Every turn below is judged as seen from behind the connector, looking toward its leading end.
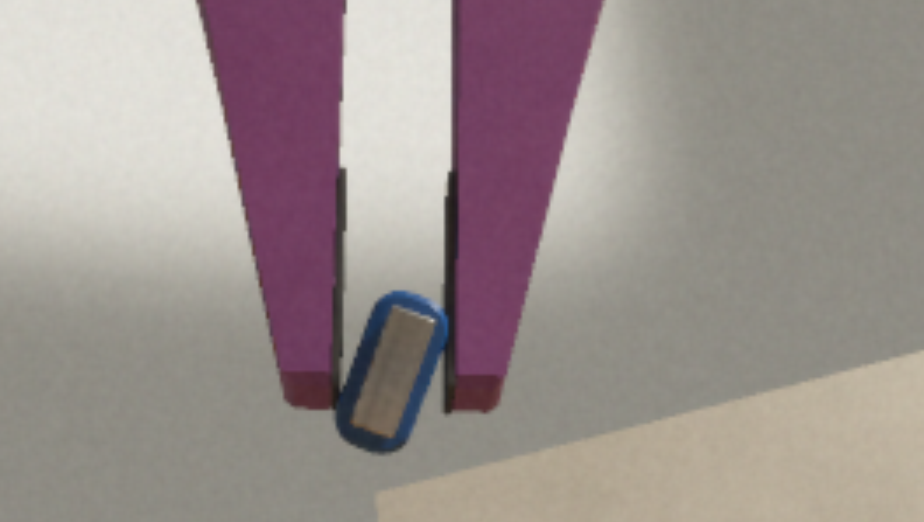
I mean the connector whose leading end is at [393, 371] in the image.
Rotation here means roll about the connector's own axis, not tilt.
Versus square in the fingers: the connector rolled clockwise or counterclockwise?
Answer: counterclockwise

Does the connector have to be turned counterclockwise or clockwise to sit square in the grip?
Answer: clockwise

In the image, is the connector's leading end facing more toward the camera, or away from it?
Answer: toward
